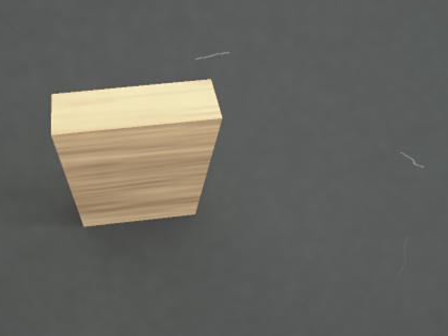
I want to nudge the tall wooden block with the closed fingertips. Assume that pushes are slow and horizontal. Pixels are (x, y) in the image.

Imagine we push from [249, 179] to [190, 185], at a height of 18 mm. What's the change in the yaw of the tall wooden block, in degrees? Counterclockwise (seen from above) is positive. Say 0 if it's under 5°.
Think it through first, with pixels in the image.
In the image, it goes mostly left.
The center of mass is at [136, 165]. Projected to the push's height, it's at [137, 189].
The push's line passes through the center of mass.
Pushing left, through the center of mass, slides it with almost no turn.
Answer: 0
